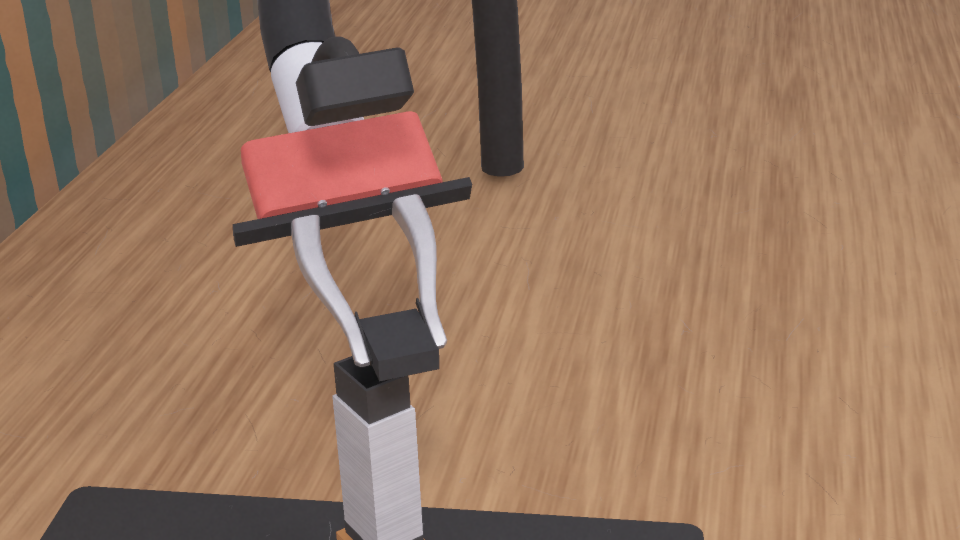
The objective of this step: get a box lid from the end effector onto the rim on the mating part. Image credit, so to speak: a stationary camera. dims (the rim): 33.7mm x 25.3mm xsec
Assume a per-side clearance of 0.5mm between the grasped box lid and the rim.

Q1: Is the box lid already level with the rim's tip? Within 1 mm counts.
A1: no

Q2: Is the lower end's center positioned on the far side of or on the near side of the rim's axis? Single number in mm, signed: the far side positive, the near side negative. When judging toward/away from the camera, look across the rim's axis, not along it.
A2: -18.0

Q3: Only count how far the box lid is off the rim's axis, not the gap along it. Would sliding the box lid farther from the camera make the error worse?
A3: No

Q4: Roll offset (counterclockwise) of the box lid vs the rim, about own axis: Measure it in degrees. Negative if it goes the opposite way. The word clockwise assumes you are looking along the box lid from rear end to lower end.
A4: -16
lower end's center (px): [398, 354]

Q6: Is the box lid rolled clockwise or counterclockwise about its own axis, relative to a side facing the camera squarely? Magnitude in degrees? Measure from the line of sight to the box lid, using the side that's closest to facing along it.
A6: 14 degrees counterclockwise
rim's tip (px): [370, 368]

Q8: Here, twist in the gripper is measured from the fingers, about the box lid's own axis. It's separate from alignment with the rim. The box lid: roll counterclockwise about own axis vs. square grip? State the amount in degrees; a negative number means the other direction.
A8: 0
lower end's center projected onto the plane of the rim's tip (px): [401, 385]
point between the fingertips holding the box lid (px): [402, 355]
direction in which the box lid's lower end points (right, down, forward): [0.01, 0.86, 0.52]

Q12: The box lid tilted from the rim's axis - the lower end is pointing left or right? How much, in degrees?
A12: 1 degree left

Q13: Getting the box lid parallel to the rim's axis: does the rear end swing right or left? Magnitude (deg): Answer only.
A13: 1 degree left
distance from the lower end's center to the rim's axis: 23.4 mm
